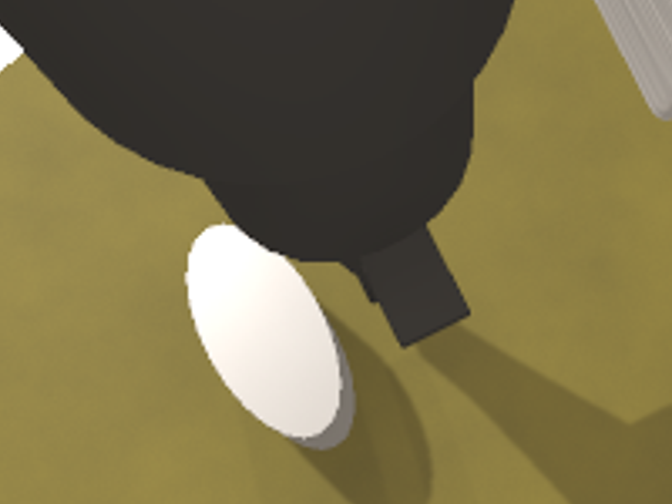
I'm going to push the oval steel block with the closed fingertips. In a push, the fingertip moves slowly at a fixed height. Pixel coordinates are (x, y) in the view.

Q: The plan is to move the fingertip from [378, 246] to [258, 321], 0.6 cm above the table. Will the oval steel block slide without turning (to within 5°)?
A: No.

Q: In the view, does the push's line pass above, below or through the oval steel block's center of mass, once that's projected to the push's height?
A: Above it

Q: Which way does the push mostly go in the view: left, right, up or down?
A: left
